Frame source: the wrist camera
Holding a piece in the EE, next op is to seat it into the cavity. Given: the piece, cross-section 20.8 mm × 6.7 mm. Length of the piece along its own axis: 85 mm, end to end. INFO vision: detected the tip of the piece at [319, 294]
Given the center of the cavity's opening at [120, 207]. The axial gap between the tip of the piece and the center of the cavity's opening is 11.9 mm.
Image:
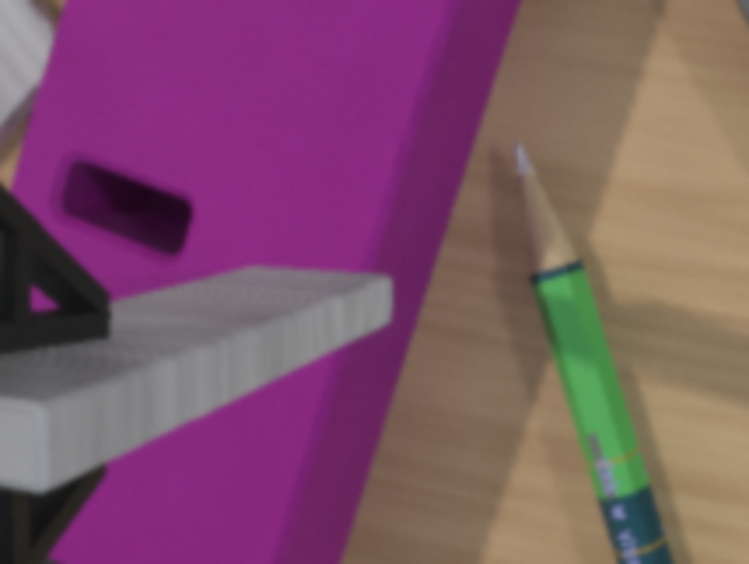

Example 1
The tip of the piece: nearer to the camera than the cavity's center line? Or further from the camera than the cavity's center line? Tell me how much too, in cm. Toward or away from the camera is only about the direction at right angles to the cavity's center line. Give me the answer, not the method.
Nearer, 3.58 cm
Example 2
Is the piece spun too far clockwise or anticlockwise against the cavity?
anticlockwise
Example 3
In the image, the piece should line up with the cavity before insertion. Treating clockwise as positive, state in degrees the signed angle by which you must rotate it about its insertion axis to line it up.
+16°
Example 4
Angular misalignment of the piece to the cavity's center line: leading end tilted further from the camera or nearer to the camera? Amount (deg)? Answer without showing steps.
Nearer, 1°
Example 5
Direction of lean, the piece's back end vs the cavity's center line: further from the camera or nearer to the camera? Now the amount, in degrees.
Further, 1°
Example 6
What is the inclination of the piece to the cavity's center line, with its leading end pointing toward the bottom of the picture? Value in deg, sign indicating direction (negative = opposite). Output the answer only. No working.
-3
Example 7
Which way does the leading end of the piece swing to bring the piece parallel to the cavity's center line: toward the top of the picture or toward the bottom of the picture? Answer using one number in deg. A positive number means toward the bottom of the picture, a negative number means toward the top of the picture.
3
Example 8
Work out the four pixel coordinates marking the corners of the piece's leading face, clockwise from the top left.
[255, 271], [387, 280], [386, 317], [254, 307]
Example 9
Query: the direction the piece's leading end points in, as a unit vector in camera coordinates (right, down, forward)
[0.18, -0.03, 0.98]
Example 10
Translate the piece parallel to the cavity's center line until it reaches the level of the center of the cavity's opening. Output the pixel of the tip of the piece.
[347, 288]
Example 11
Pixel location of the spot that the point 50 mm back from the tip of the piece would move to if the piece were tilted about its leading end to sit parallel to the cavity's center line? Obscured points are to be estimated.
[150, 331]
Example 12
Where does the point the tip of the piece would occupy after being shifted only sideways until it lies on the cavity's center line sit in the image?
[82, 207]
